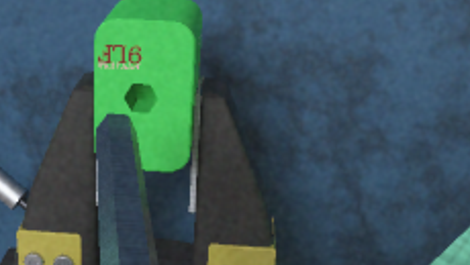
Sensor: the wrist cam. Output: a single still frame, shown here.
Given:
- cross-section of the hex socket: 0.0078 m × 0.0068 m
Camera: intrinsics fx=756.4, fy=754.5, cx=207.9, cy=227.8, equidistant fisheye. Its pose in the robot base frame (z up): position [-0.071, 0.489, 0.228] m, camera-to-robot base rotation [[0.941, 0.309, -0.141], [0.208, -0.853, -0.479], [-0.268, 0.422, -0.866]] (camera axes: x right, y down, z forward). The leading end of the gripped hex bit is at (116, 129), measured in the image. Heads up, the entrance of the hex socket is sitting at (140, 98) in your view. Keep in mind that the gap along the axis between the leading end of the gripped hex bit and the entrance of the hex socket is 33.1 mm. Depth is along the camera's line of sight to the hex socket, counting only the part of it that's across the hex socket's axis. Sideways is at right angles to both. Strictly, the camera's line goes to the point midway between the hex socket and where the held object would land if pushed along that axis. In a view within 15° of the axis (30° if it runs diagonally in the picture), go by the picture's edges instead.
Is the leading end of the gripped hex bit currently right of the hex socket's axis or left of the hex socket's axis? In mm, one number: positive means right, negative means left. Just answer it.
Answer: -2.1

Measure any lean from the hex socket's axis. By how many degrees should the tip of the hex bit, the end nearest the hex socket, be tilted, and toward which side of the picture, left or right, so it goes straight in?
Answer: 10° to the right

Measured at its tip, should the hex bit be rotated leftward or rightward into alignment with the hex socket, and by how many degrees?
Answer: Rightward, 10°

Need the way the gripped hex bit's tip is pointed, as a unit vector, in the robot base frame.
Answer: [-0.41, -0.02, -0.91]

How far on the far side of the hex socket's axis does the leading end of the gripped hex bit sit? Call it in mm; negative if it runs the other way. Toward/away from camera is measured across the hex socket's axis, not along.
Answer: -5.1

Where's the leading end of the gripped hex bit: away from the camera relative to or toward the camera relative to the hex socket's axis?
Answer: toward

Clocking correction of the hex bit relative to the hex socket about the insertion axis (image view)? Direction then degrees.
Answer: CCW 6 deg

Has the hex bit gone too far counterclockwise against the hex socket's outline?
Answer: No

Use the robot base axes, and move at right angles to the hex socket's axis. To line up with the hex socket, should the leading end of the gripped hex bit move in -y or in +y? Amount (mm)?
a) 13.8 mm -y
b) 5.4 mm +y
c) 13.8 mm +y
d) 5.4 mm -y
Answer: d

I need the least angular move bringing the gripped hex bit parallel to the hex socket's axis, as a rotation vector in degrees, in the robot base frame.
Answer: [1, -11, 0]
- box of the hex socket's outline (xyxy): [124, 83, 157, 113]
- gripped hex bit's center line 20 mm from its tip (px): (120, 178)
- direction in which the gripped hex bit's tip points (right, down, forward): [-0.14, -0.49, 0.86]
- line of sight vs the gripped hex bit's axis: 22°
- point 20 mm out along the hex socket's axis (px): (127, 131)
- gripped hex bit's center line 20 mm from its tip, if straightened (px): (95, 176)
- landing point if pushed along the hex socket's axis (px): (140, 74)
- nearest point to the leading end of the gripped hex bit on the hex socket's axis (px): (117, 157)
